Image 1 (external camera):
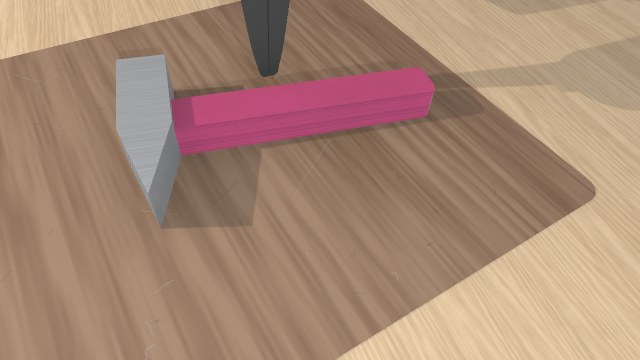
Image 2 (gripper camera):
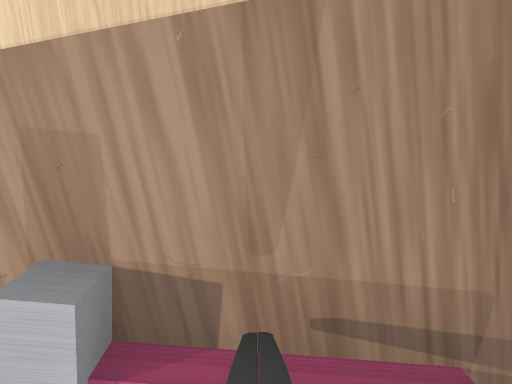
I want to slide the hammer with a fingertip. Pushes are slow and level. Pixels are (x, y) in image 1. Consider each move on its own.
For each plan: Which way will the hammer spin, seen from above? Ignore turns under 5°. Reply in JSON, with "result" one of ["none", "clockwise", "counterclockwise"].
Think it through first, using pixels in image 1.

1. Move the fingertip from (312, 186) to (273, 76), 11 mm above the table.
Center of mass: (163, 120)
Looking along the push, its line passes 71 mm right of the center of mass.
Pushing on the right turns it counterclockwise.
Answer: {"result": "counterclockwise"}

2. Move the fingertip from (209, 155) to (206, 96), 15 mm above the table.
Center of mass: (163, 120)
Looking along the push, its line passes 25 mm right of the center of mass.
Pushing on the right turns it counterclockwise.
Answer: {"result": "counterclockwise"}

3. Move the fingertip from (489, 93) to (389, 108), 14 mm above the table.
Center of mass: (163, 120)
Looking along the push, its line passes 18 mm left of the center of mass.
The fingertip meets that side 45° from head-on, so it slides along it, and the force ends up near the center of mass.
Answer: {"result": "none"}
